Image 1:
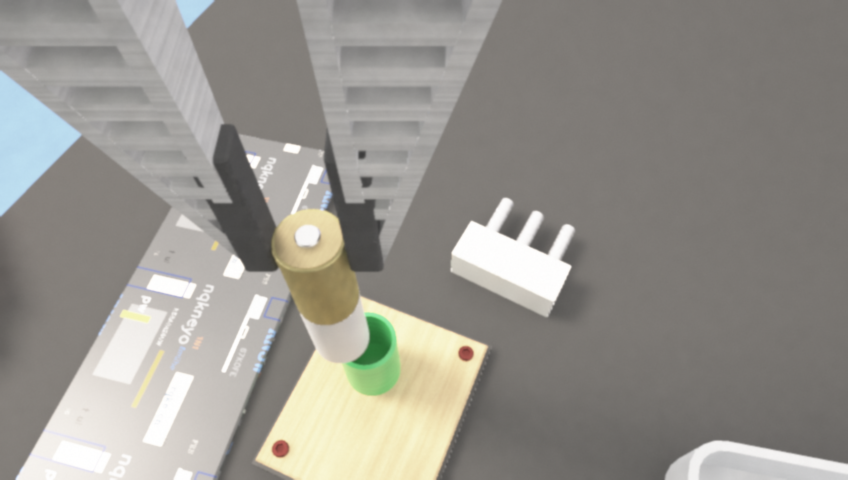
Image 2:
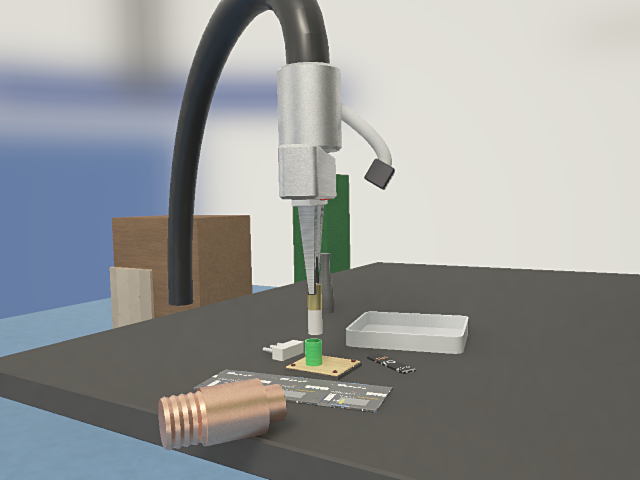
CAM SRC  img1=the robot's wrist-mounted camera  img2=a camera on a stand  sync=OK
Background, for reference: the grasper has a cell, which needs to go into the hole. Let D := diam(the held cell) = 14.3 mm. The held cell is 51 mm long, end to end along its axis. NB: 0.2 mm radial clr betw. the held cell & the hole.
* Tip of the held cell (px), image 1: (342, 338)
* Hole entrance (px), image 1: (366, 339)
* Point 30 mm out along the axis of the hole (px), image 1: (354, 291)
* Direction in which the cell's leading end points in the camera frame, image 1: [0.00, 0.52, 0.86]
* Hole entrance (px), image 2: (313, 340)
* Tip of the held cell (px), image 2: (315, 333)
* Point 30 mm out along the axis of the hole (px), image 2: (312, 311)
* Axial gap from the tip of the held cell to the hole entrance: 8.8 mm
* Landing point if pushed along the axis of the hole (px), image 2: (315, 342)
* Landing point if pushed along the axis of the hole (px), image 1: (346, 350)

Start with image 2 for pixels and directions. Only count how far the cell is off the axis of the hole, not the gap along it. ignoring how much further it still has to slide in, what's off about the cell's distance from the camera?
it's too close
